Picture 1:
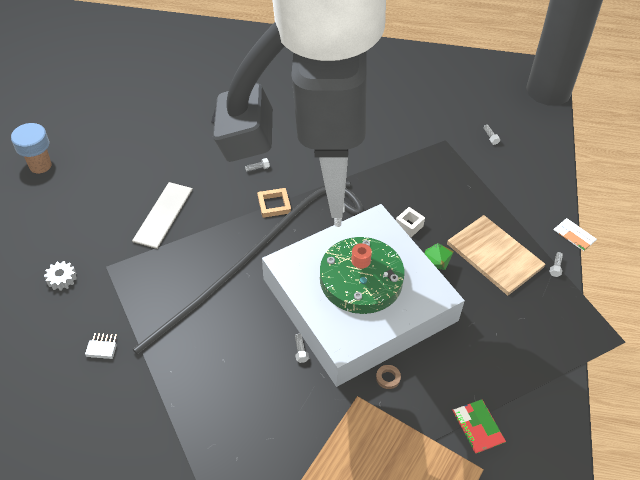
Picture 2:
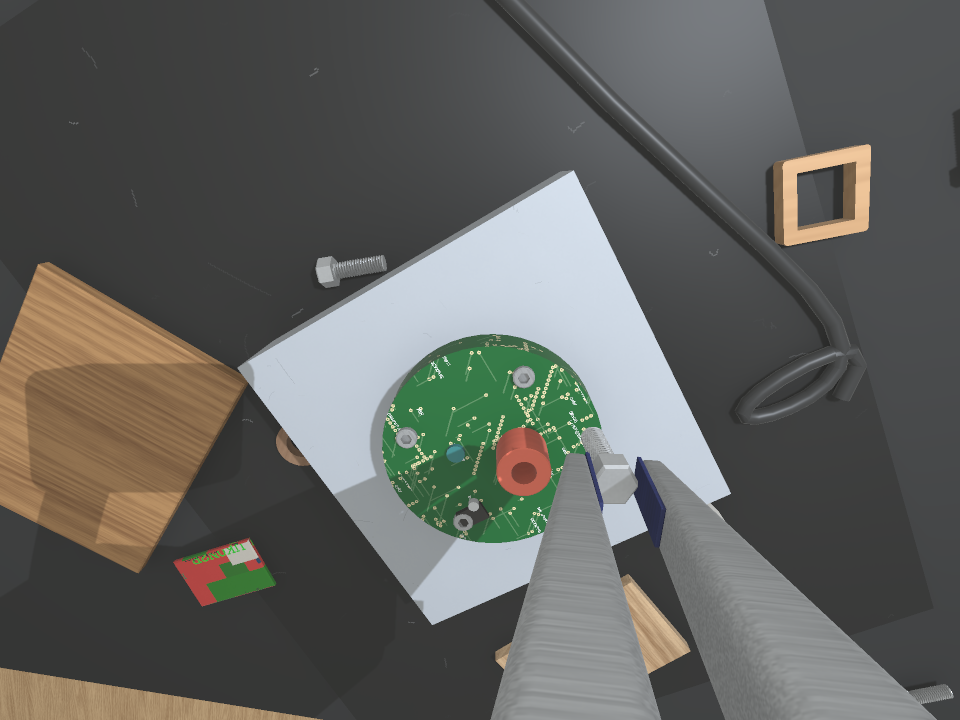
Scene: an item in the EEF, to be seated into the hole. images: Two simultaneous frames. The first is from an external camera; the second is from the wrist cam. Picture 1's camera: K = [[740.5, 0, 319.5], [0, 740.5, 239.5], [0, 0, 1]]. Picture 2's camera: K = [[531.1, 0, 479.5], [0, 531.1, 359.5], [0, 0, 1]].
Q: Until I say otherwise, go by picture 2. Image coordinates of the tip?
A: (592, 436)
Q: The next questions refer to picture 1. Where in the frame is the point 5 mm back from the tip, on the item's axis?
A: (338, 220)
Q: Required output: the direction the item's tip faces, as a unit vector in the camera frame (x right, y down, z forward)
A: [0.01, 0.65, 0.76]
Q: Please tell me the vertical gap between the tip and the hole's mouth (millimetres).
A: 15 mm
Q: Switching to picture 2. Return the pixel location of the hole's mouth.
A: (524, 473)
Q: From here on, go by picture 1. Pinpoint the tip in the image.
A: (338, 224)
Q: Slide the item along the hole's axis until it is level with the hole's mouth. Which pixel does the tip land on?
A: (337, 235)
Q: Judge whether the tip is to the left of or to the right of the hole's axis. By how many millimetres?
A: Left, 21 mm
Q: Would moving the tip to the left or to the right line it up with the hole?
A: Right
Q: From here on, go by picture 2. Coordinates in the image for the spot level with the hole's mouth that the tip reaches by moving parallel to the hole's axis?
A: (582, 412)
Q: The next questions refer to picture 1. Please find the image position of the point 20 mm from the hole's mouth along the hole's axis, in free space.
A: (363, 235)
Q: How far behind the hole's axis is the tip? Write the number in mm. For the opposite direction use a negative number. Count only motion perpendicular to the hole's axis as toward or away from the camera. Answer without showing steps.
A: 14
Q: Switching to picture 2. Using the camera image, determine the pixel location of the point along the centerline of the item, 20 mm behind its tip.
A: (611, 477)
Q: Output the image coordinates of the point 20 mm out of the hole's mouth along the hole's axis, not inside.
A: (528, 514)
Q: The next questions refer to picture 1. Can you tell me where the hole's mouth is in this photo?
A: (361, 250)
